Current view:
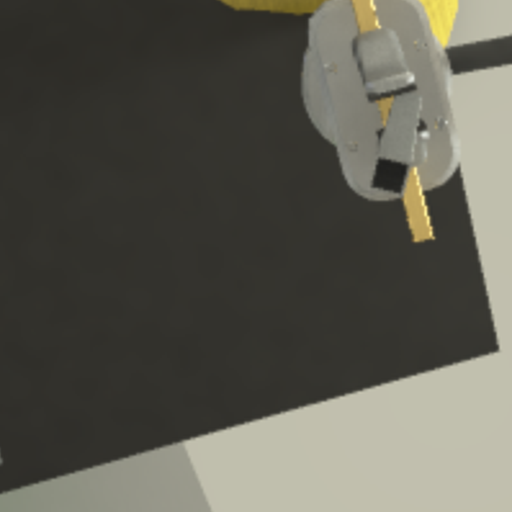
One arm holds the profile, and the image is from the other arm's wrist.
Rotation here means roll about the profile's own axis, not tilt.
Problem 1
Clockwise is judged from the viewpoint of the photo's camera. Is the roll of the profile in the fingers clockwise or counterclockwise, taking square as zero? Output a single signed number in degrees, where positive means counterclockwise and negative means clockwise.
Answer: -28.1

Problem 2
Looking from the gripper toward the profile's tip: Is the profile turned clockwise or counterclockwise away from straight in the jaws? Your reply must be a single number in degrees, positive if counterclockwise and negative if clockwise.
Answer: 28.1

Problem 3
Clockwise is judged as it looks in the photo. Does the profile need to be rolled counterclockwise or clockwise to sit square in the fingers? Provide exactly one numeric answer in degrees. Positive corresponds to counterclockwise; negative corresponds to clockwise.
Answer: 28.1
